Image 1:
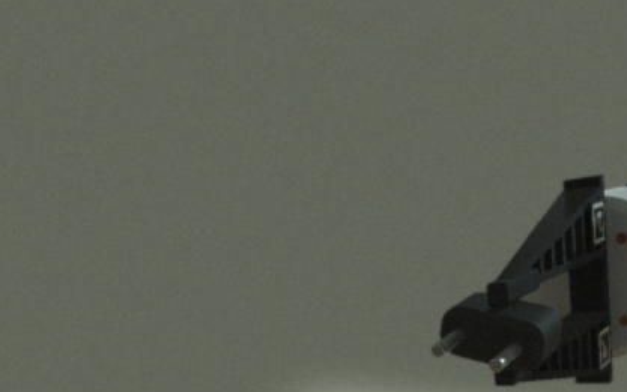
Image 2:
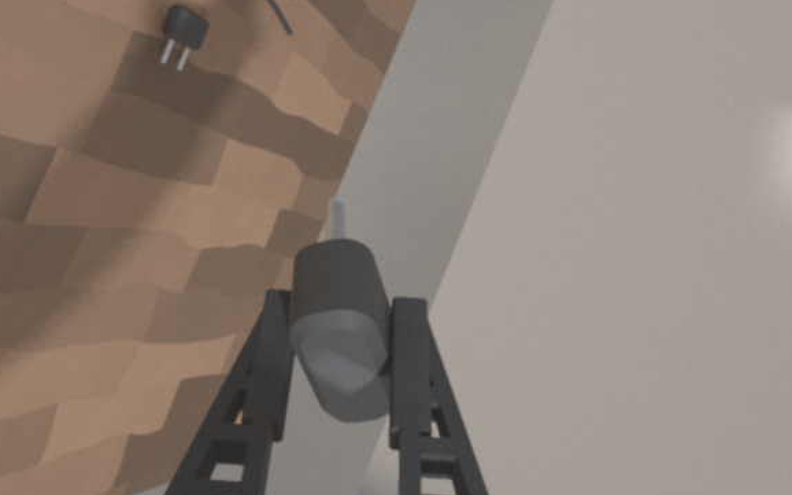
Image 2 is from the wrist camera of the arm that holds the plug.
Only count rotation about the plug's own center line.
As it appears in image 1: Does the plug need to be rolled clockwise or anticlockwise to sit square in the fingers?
anticlockwise
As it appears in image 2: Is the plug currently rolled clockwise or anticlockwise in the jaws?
anticlockwise
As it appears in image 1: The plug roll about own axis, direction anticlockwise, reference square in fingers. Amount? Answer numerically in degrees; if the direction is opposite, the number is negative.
-16
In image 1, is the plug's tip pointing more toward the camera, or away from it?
toward
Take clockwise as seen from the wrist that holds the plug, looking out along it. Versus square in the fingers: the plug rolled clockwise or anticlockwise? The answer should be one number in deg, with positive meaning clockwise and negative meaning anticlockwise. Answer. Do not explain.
-16
